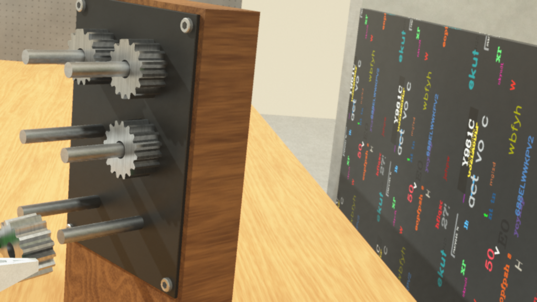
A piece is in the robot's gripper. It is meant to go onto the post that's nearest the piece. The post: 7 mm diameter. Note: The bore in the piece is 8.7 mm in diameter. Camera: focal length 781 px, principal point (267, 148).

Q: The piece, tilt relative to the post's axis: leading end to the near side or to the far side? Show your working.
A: If it were straight, the piece would be seen about 63° from end-on
It's seen about 69° from end-on
Its back end leans 69 - 63 = 6° to the far side, so its leading end points to the near side
Answer: near side
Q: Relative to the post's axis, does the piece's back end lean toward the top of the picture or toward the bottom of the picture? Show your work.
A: Leading end at (41, 243)
10 mm back along its center line: (20, 248)
If it were straight, that would be at (21, 247)
The difference has a component of 1.8 px toward the bottom of the picture
At about 2.25 px/mm, that's 1.8 / 2.25 = 0.8 mm
Its back end leans asin(0.8 / 10) = 5° that way, so its leading end points toward the top of the picture
Answer: down
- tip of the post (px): (60, 236)
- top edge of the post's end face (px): (59, 229)
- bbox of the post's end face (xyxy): [56, 229, 64, 244]
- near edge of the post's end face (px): (64, 236)
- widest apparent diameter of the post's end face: 15 px
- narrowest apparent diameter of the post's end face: 8 px
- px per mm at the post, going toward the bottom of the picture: 2.2
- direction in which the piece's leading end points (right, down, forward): [0.76, -0.18, 0.62]
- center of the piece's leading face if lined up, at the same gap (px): (41, 240)
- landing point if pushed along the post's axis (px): (60, 239)
